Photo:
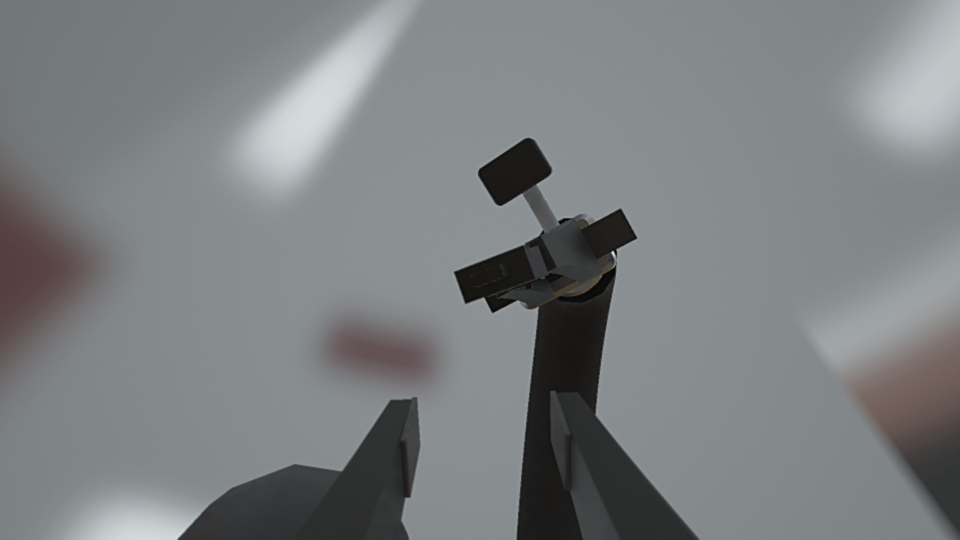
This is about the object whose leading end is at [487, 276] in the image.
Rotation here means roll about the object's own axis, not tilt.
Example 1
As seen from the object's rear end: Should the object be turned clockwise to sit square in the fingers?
Yes
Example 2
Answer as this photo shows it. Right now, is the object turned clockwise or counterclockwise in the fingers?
Clockwise
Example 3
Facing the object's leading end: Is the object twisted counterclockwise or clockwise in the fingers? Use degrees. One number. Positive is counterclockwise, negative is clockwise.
-8
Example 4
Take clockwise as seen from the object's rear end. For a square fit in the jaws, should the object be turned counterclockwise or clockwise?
Clockwise
